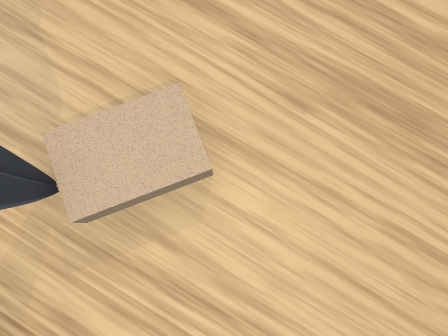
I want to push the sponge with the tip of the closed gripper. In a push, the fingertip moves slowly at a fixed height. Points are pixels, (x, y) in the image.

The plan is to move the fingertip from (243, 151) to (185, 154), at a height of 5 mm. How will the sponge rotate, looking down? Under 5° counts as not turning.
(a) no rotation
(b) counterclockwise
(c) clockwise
a
